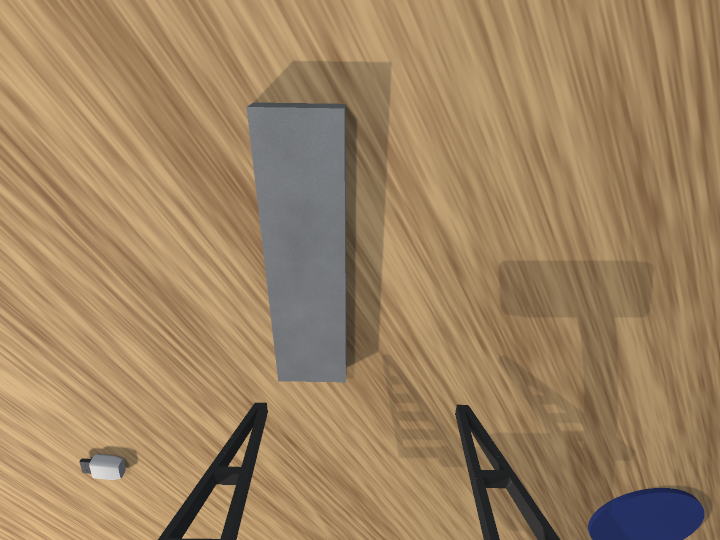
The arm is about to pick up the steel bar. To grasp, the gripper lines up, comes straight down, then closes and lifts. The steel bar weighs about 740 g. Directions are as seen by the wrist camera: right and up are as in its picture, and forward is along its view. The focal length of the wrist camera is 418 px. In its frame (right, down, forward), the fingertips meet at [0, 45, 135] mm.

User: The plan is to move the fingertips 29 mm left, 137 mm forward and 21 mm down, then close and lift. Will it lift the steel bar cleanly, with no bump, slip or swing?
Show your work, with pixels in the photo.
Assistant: Open fingertips: [269, 370] and [362, 371]
Their height above the table: 5 mm
Way in: clear.
The fingers overlap it by 8 mm from their tips.
Width at the pads: 42 mm
Once gripped, the pads press on it head-on.
Weight: about 740 g
Center of mass: [306, 263], 81 mm horizontally from the middle of where it's gripped
That's more twist than the pads can resist.
Answer: No.

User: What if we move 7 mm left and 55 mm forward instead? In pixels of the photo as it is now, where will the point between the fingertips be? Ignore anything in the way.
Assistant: [345, 368]

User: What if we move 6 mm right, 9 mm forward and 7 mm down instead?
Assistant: [378, 421]
